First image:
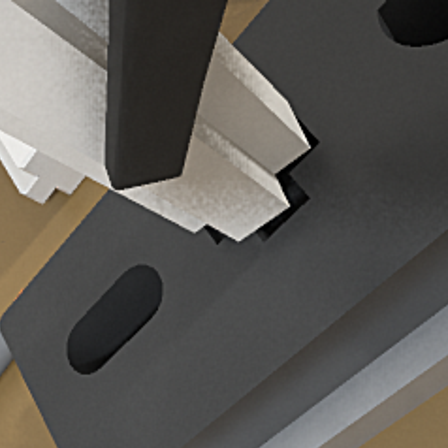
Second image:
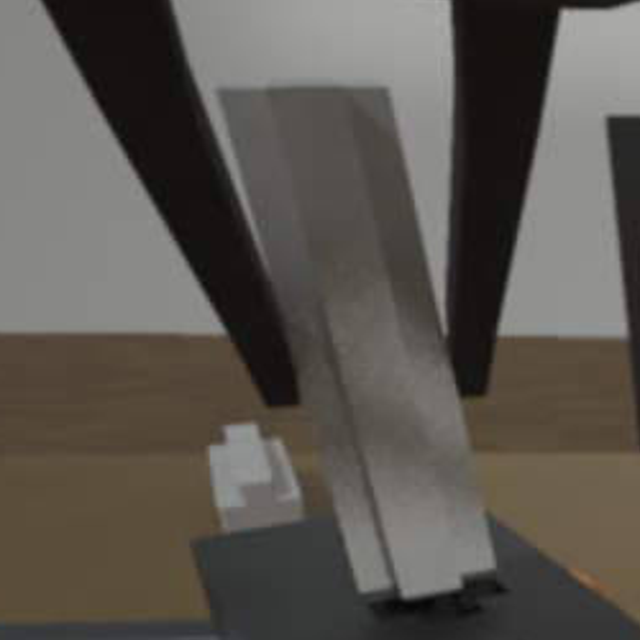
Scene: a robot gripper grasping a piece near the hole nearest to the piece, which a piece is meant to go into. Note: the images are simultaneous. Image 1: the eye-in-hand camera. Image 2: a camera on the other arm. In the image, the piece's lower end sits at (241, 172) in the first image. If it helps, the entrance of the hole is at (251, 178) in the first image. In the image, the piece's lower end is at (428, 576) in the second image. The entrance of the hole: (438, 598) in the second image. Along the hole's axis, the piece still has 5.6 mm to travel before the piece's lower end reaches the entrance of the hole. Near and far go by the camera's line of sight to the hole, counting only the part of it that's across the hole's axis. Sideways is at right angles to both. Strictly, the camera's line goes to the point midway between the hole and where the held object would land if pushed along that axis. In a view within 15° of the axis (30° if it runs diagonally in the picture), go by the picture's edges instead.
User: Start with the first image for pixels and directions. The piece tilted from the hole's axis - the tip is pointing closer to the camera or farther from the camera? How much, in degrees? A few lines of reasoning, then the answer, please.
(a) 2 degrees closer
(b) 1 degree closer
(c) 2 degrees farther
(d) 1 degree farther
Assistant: Tip at (241, 172)
50 mm back along its center line: (88, 59)
If it were straight, that would be at (85, 48)
The difference has a component of 8.7 px closer to the camera
At about 4.33 px/mm, that's 8.7 / 4.33 = 2.0 mm
Its back end leans asin(2.0 / 50) = 2° that way, so its tip points farther from the camera
Final answer: c
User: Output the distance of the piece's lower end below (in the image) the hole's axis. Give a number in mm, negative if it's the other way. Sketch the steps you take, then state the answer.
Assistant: Tip at (241, 172), hole at (251, 178)
Gap along the axis ≈ 5.6 mm
Pushed straight in, it lands at (253, 181)
Its miss has a component of 1.3 px down in the image
Scale that way ≈ 5.22 px/mm
Offset = 1.3 / 5.22 = 0.2 mm
Final answer: 0.2
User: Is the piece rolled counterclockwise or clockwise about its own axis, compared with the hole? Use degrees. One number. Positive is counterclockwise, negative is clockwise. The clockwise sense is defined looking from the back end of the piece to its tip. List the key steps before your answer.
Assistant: Across its tip, its midline runs from (192, 209) to (295, 130)
Matched to the hole, that would run from (197, 218) to (289, 121)
So it's rolled about 12° clockwise
Final answer: -12
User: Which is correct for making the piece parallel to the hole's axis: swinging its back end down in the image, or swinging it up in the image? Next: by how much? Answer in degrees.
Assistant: up, 1 degree
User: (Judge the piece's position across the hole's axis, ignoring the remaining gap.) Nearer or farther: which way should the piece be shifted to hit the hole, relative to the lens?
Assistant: Farther
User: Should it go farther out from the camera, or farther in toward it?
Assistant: Farther out from the camera, 1.1 mm.
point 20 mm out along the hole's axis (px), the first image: (203, 139)
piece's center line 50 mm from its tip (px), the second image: (370, 346)
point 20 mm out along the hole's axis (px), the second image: (421, 513)
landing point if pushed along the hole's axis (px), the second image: (433, 599)
